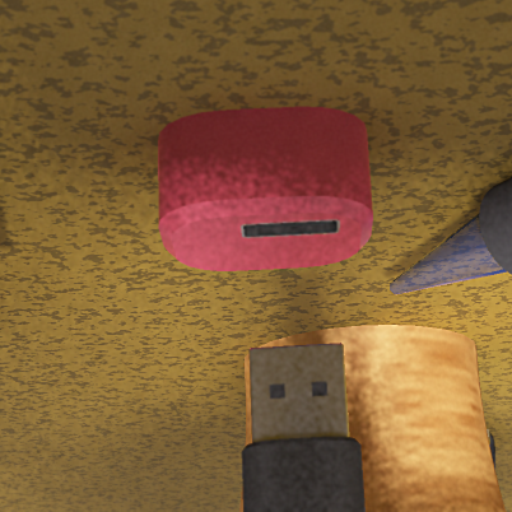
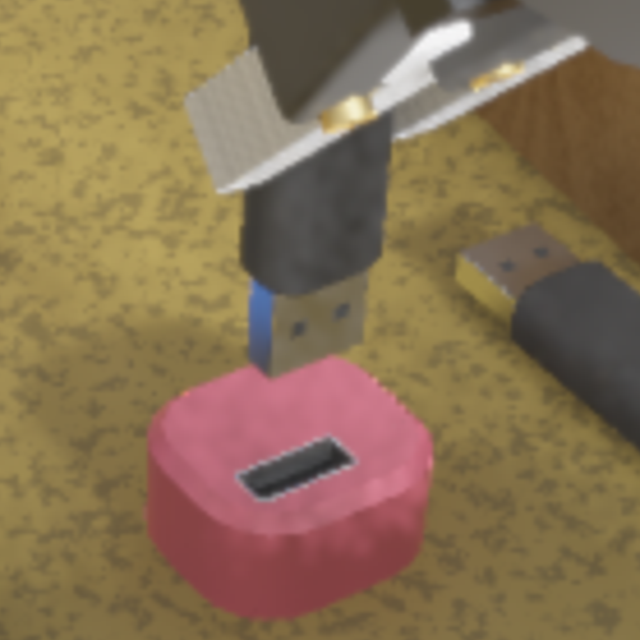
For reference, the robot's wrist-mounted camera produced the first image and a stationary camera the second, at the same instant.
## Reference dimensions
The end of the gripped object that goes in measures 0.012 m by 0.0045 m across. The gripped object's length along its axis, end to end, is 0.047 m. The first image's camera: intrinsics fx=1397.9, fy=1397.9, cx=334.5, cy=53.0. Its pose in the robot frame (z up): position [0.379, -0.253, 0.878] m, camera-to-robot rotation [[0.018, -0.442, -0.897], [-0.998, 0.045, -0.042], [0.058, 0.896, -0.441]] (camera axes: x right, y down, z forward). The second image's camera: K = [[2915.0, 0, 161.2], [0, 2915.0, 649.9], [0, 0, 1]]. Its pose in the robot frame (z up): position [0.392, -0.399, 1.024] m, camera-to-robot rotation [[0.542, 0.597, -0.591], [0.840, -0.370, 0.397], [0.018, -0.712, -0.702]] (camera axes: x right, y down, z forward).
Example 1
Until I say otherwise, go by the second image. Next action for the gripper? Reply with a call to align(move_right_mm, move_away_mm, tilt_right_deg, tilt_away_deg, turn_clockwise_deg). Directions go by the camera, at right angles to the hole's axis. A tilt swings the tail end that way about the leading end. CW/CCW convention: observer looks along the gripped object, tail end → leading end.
align(-0.1, 0.1, 0, 0, 0)
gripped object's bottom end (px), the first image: (296, 349)
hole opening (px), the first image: (290, 228)
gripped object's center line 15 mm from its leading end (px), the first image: (302, 469)
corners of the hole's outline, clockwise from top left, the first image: (243, 224), (337, 220), (337, 232), (244, 236)
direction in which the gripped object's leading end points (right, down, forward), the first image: [-0.06, -0.90, 0.44]
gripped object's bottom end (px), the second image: (305, 352)
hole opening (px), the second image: (296, 469)
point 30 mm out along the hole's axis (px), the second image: (311, 245)
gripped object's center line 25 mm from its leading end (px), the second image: (317, 153)
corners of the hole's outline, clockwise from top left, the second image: (235, 476), (330, 436), (356, 462), (261, 502)
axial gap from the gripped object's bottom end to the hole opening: 16 mm
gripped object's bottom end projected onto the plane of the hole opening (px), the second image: (297, 469)
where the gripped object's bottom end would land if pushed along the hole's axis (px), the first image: (290, 228)
